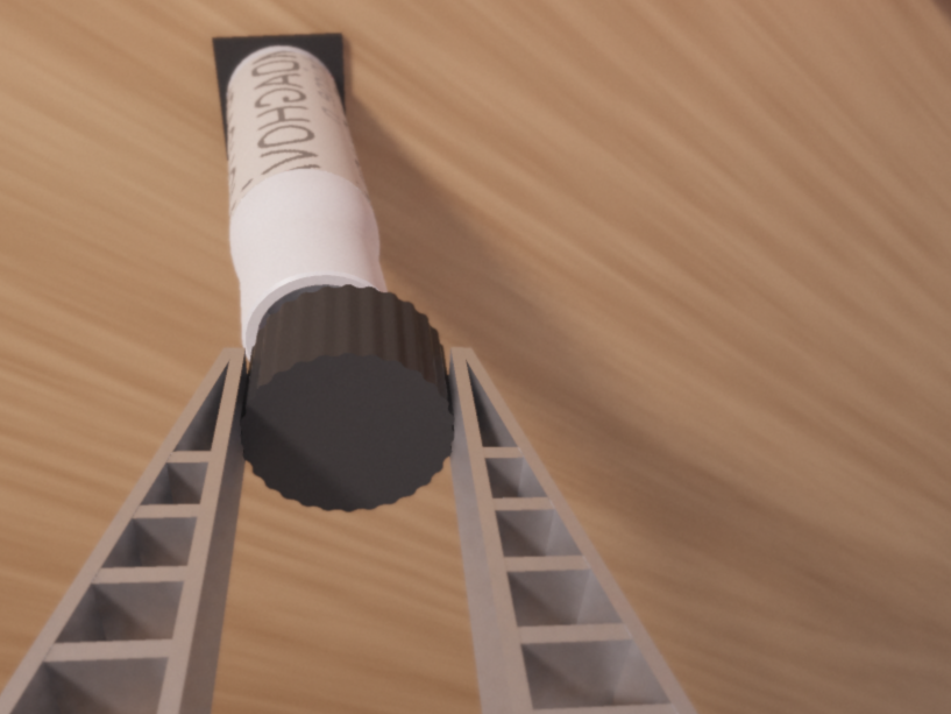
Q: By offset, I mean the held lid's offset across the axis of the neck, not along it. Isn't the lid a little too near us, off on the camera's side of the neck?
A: Yes

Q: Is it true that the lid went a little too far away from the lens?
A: No

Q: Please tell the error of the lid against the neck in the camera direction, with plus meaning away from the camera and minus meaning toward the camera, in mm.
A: -0.7 mm

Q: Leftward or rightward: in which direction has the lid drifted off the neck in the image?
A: Rightward

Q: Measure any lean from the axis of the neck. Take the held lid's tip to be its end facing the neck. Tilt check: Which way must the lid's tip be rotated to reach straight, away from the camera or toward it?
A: The tip must be rotated 2° toward the camera.

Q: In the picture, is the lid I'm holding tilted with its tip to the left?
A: No

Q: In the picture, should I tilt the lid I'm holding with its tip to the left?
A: Yes
